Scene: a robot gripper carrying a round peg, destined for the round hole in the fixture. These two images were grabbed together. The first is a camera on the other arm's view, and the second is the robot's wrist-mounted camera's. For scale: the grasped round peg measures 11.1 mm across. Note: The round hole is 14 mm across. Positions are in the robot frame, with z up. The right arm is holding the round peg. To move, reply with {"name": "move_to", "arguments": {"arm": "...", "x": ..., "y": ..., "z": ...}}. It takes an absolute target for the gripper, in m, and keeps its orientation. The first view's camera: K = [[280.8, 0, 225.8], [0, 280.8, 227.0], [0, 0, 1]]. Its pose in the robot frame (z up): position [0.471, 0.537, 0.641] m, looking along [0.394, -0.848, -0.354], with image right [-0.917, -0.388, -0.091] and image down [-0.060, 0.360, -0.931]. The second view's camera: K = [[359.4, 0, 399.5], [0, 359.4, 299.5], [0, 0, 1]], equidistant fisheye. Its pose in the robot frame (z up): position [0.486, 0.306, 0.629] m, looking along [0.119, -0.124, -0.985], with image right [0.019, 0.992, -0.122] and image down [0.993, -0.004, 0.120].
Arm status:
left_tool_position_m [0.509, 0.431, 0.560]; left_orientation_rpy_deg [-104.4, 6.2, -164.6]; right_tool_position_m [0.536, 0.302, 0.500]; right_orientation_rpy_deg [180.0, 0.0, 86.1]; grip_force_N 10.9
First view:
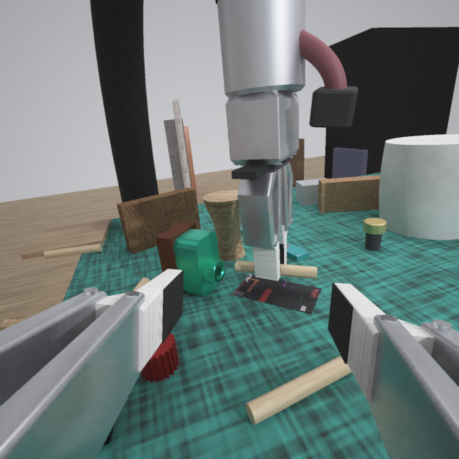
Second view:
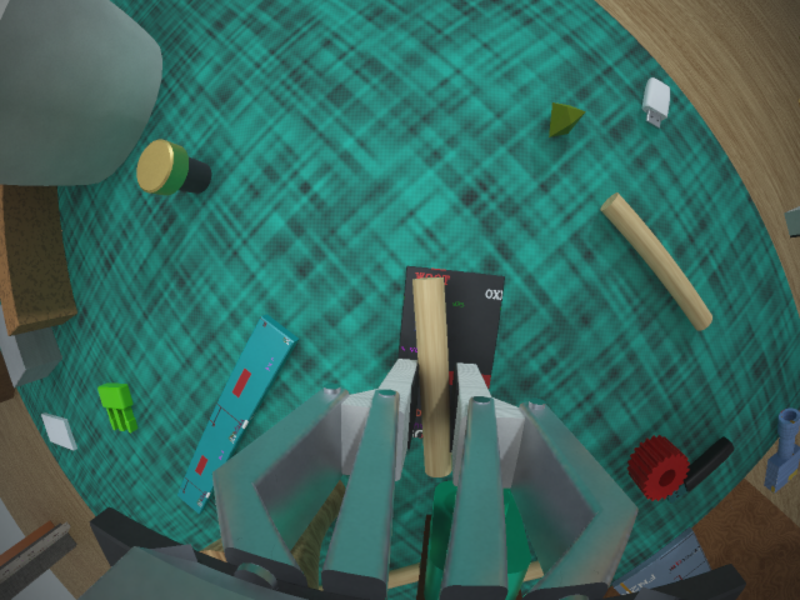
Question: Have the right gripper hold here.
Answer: {"name": "move_to", "arguments": {"arm": "right", "x": 0.536, "y": 0.302, "z": 0.500}}
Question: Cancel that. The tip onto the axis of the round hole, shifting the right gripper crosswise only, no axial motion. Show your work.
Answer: Now at [0.536, 0.302, 0.500]
Move by [0.001, 0.020, 0.003]
x: 0.536 + 0.001 = 0.537
y: 0.302 + 0.020 = 0.322
z: 0.500 + 0.003 = 0.503
=> {"name": "move_to", "arguments": {"arm": "right", "x": 0.537, "y": 0.322, "z": 0.503}}
